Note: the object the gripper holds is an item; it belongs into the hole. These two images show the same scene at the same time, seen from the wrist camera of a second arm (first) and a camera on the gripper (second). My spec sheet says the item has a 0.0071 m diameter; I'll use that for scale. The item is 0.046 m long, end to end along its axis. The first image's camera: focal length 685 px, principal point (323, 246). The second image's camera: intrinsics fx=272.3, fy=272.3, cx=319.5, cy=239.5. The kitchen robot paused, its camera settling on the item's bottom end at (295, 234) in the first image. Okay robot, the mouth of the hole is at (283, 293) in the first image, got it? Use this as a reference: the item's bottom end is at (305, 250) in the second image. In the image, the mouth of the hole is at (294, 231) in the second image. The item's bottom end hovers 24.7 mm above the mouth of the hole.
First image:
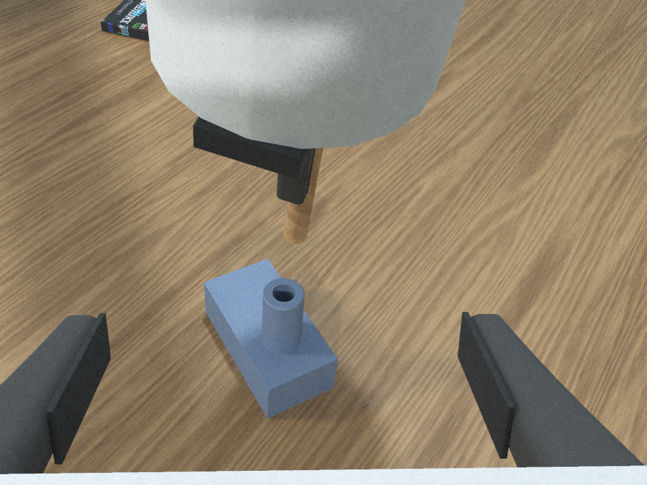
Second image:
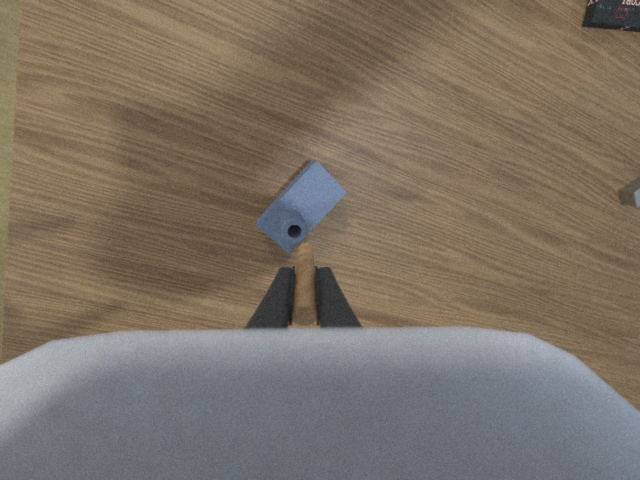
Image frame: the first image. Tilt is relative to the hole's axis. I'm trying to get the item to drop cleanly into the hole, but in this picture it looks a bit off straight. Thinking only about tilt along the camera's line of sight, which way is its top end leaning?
Toward the camera

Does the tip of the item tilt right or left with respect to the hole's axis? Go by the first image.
left

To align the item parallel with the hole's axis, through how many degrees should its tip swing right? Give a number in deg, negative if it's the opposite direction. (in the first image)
+3.0

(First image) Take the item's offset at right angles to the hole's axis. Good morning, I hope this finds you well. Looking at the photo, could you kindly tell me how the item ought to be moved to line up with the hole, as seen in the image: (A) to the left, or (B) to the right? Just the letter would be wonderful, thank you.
A

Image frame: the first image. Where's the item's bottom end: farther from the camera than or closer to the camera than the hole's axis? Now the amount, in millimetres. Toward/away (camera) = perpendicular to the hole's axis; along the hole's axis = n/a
farther, 2.5 mm

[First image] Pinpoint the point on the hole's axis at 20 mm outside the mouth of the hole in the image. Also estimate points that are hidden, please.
(286, 250)

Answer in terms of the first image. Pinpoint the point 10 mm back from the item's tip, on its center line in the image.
(298, 214)

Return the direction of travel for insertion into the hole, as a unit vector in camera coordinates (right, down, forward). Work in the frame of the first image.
[-0.08, 0.69, 0.72]

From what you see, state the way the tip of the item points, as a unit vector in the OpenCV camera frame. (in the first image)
[-0.13, 0.58, 0.80]

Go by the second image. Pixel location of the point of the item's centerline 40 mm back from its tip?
(304, 304)

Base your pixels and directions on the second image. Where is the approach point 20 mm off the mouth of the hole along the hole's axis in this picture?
(297, 243)

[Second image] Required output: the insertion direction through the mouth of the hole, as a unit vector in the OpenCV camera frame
[-0.16, -0.30, 0.94]

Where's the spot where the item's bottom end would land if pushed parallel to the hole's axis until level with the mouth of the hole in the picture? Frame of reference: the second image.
(300, 234)

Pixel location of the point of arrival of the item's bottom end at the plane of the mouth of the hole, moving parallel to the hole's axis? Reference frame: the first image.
(291, 287)

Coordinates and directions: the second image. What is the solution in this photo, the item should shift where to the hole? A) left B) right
A

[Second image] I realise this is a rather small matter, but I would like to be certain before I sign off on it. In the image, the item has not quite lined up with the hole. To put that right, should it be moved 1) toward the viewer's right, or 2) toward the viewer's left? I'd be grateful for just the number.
2
